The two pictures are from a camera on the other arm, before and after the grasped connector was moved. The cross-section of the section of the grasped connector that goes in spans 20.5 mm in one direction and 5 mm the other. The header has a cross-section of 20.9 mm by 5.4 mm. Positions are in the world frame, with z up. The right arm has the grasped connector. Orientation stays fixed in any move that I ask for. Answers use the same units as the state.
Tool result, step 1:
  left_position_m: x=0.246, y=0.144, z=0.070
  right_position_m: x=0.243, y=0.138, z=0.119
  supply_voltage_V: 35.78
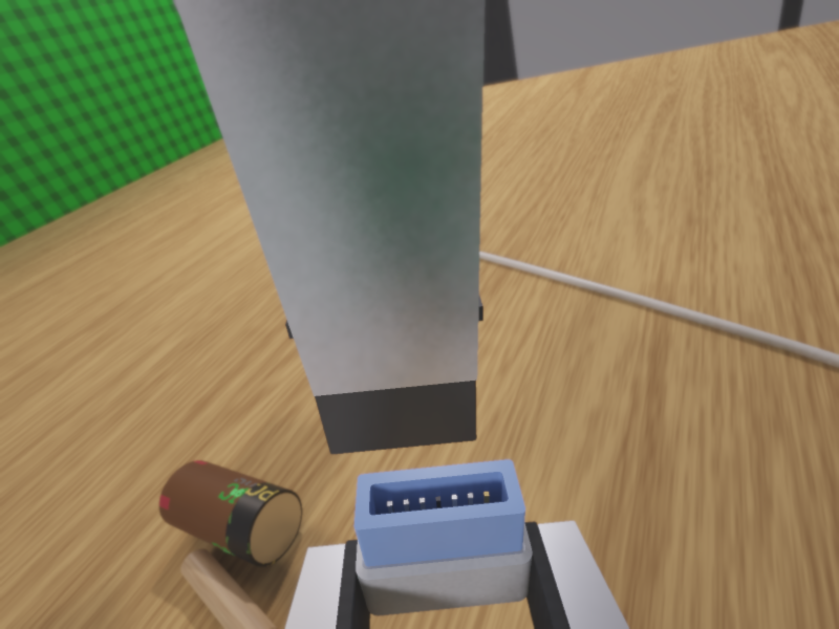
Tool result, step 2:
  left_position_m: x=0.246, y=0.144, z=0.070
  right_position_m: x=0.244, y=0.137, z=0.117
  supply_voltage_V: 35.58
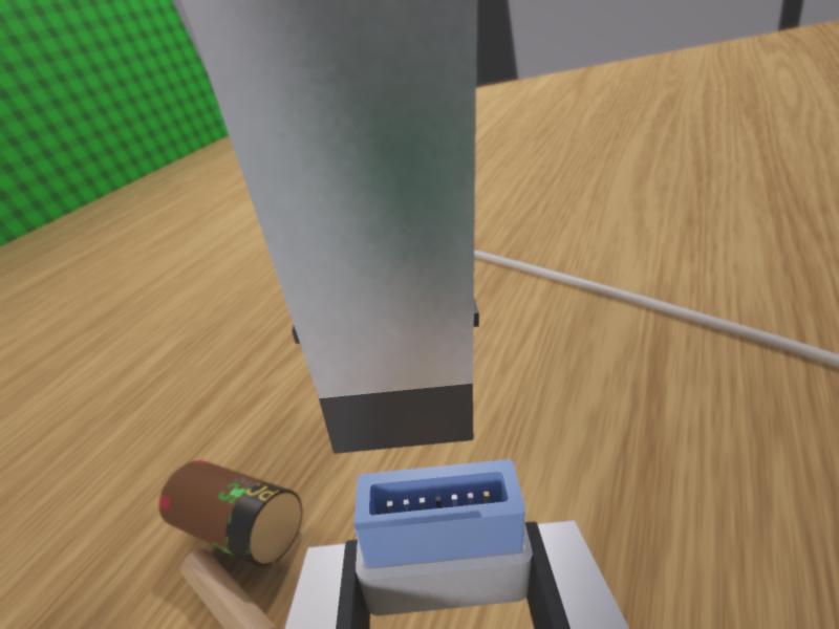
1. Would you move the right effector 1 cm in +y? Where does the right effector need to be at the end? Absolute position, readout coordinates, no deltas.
x=0.244, y=0.147, z=0.117
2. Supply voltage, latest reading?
35.58 V
